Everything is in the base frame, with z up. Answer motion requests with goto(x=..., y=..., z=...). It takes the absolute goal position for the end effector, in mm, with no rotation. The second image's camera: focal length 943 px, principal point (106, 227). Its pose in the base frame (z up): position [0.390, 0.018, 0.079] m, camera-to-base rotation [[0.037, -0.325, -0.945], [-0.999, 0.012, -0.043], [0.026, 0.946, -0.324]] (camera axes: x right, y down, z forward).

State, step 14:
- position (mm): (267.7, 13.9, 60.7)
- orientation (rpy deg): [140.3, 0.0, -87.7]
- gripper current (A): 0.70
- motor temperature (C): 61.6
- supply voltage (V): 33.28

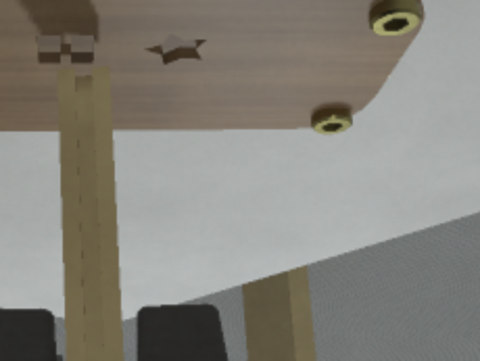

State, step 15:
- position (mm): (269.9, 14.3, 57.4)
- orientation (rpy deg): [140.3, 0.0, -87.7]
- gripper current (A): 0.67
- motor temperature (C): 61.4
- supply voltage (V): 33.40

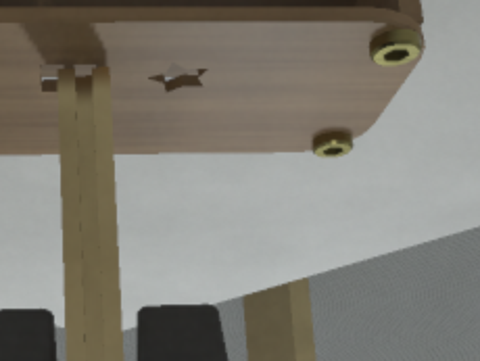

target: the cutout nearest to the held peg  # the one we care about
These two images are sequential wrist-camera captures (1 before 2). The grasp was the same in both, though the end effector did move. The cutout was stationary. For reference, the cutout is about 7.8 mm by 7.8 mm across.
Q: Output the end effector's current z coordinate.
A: 57.4 mm
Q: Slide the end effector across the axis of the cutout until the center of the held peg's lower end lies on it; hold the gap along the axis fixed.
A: goto(x=267.5, y=16.4, z=57.4)
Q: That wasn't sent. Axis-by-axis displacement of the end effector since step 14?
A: (2.2, 0.4, -3.3)
